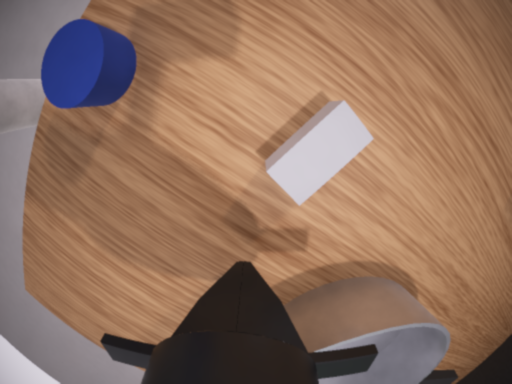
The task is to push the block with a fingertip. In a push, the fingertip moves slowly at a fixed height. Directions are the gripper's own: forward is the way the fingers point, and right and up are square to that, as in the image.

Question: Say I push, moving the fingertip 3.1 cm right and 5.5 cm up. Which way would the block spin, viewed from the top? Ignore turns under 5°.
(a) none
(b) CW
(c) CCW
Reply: a

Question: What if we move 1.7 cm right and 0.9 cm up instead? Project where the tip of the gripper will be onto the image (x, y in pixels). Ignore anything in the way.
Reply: (271, 252)
